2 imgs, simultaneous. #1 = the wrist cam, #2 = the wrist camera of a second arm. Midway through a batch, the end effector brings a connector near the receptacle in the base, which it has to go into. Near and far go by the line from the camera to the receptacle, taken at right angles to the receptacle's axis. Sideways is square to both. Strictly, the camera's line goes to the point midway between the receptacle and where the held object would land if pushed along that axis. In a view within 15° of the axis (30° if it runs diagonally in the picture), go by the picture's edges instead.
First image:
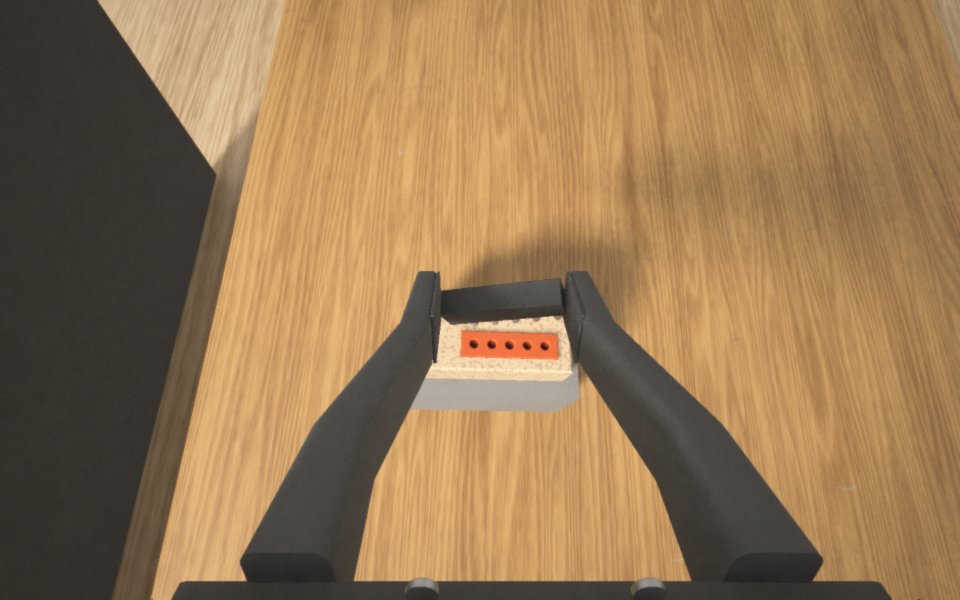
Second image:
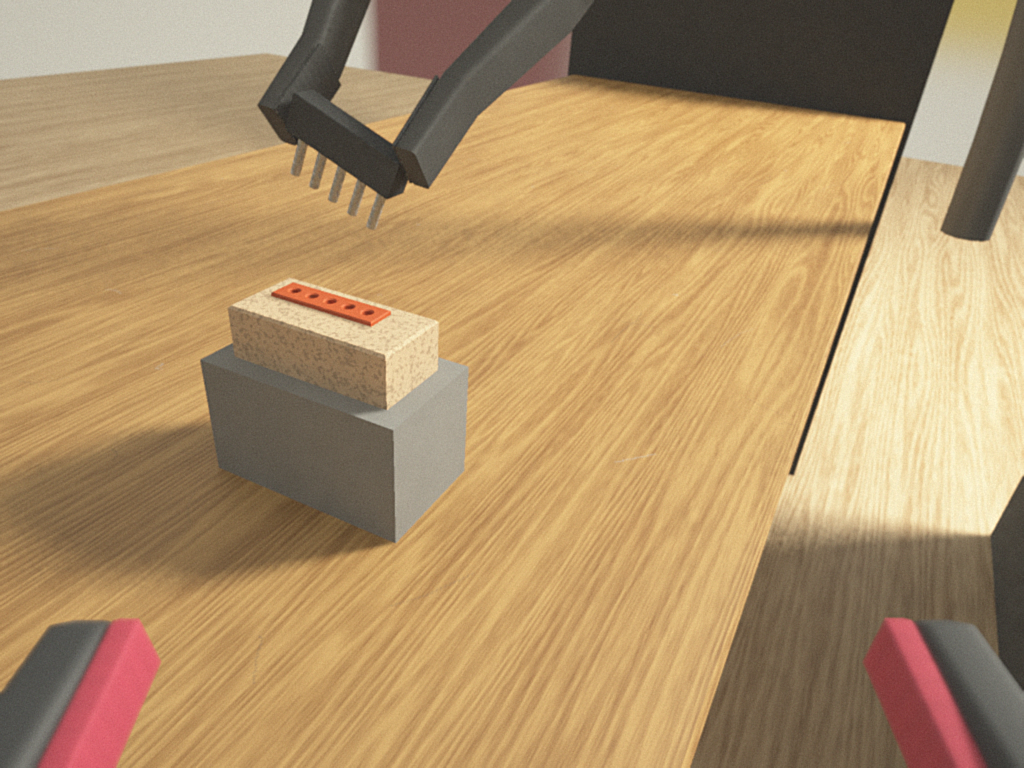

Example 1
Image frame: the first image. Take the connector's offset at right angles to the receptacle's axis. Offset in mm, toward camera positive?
2.0 mm
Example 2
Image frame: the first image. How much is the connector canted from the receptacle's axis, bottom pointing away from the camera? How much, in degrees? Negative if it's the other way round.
11.9
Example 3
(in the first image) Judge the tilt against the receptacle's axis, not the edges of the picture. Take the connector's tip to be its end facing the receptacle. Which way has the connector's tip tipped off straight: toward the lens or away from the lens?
Away from the lens, by 11.9°.
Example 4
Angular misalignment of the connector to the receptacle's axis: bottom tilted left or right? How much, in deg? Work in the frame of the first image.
Right, 18.3 deg
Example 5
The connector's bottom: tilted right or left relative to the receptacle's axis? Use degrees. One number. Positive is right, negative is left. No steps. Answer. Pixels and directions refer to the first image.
18.3
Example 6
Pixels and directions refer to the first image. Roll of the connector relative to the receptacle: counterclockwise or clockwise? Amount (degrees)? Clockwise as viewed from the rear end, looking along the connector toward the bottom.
Counterclockwise, 0.4 deg
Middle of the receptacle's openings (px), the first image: [510, 344]
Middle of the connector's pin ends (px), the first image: [515, 319]
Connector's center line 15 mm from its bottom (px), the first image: [506, 307]
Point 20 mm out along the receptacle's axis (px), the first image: [517, 332]
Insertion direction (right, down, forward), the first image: [-0.09, 0.34, 0.94]
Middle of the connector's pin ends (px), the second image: [332, 200]
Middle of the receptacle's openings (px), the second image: [330, 301]
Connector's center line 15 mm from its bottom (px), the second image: [344, 159]
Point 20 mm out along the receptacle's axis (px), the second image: [326, 247]
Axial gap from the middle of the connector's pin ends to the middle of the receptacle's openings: 37.0 mm
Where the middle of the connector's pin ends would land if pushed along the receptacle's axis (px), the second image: [338, 303]
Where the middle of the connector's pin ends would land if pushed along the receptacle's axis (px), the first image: [501, 344]
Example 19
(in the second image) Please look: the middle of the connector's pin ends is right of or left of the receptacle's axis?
Right
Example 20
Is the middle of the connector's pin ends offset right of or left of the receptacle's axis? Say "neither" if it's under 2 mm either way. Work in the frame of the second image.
Right
